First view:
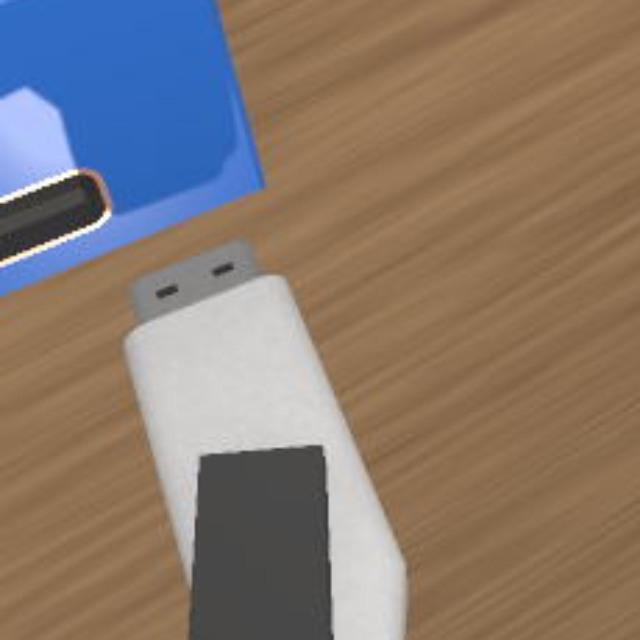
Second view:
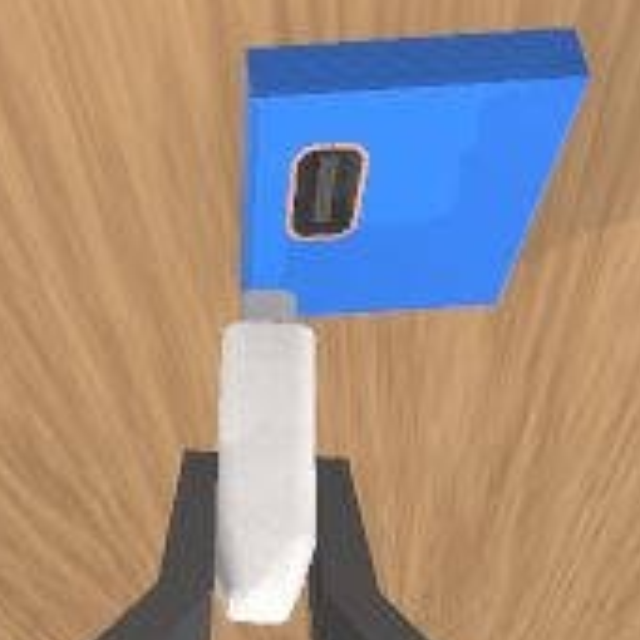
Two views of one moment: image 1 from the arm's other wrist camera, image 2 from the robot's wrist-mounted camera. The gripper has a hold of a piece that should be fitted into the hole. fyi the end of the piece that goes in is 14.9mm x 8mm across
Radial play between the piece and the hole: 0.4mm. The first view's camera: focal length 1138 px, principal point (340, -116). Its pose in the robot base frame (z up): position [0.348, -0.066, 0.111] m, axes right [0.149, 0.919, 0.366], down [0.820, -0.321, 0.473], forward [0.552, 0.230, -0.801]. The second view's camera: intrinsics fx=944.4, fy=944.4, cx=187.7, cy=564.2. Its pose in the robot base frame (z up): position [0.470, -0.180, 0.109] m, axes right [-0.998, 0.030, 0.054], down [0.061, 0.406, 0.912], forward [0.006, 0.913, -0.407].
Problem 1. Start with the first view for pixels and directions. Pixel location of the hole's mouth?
(36, 218)
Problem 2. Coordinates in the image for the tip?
(192, 277)
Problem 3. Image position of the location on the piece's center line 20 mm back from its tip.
(246, 433)
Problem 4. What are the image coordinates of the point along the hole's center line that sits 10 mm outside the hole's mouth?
(50, 283)
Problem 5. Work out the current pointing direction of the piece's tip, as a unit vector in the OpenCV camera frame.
[-0.38, -0.56, 0.74]
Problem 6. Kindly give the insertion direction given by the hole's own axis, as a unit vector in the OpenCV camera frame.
[-0.37, -0.47, 0.80]
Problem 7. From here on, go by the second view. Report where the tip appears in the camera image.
(265, 322)
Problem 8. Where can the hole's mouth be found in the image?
(325, 194)
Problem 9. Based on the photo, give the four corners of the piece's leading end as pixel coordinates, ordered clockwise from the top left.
(241, 287), (298, 289), (287, 354), (235, 352)
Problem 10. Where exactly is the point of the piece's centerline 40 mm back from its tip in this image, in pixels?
(261, 569)
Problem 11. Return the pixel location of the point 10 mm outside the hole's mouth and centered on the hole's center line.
(334, 250)
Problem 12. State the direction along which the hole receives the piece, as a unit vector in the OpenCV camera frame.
[-0.05, -0.91, 0.41]
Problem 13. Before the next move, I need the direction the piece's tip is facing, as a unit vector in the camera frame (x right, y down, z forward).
[0.05, -0.91, 0.41]
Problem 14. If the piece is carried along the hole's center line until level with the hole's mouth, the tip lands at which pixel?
(260, 271)
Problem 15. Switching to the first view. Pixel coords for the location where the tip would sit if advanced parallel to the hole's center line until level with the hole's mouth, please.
(171, 218)
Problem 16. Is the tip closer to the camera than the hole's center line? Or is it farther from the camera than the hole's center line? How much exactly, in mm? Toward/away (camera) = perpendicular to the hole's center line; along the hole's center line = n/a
Farther, 7.5 mm
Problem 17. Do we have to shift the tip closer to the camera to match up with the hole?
Yes
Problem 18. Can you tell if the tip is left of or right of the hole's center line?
Right
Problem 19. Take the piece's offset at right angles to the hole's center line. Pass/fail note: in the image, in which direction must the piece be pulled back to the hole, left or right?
Left
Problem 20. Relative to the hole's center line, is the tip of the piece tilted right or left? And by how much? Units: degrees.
Left, 0.3 degrees
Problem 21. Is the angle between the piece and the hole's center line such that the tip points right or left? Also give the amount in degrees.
Left, 0.3 degrees
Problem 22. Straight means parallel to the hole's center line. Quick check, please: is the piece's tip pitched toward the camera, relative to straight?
Yes
